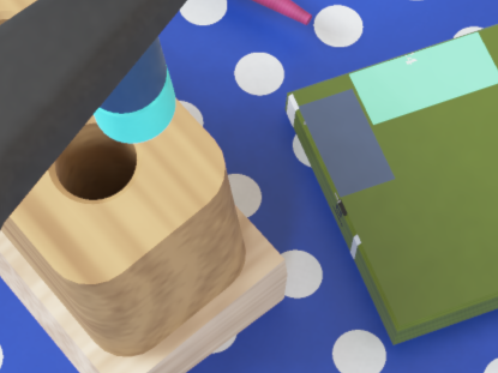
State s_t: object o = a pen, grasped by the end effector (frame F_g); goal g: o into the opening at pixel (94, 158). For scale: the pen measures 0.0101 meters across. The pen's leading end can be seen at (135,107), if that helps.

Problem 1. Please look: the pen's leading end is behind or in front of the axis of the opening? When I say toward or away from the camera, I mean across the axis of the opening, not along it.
In front

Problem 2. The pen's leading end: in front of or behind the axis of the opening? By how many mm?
8.6 mm in front

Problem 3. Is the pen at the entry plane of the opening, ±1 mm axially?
No

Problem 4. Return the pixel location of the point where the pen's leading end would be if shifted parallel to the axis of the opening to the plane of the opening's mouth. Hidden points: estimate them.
(164,194)
